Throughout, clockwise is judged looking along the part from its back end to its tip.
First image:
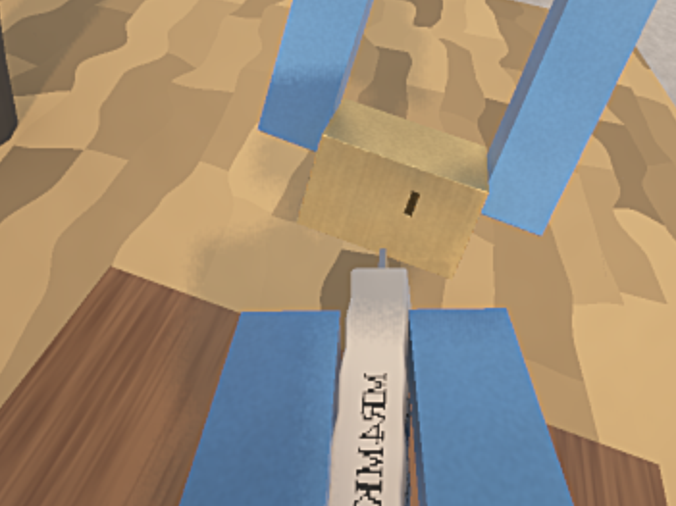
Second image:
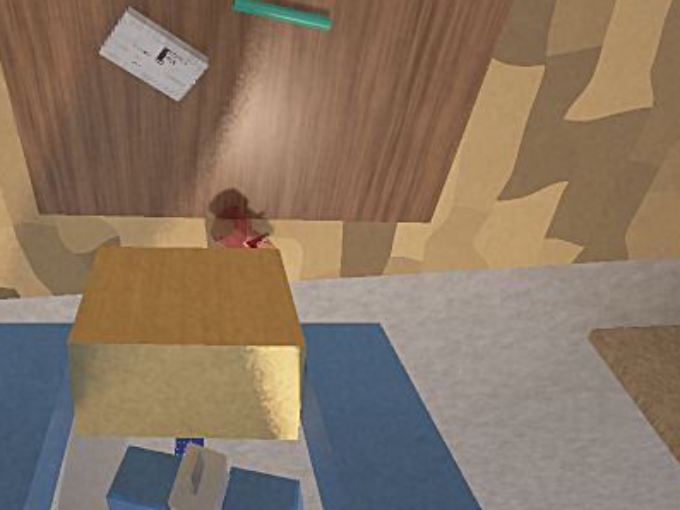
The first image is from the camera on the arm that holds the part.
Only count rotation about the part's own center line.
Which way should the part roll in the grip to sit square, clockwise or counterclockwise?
clockwise
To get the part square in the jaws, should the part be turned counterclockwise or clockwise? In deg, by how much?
clockwise, 6 degrees
